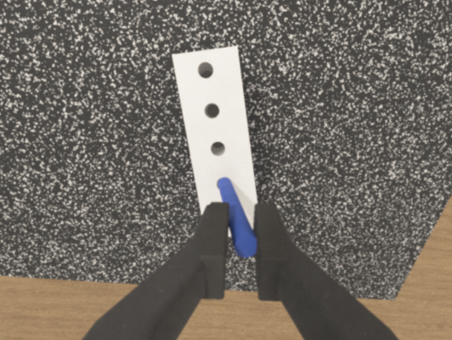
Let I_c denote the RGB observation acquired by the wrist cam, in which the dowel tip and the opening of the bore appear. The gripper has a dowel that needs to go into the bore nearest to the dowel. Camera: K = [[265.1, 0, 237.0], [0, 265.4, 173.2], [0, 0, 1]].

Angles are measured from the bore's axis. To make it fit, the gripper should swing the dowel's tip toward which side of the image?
Right
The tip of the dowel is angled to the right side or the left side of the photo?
It is angled to the left side.
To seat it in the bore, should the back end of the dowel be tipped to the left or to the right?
left
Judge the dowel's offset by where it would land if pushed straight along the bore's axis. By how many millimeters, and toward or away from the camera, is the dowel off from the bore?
1.4 mm toward the camera.
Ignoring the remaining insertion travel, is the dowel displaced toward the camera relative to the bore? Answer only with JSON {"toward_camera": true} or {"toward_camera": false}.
{"toward_camera": true}
